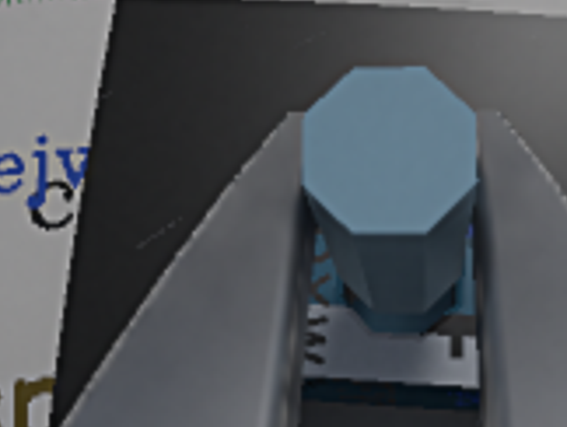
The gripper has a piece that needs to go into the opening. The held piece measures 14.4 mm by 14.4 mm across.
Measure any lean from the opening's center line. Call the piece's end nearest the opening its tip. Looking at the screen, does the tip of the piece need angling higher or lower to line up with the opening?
Lower
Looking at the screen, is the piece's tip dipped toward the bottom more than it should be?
No
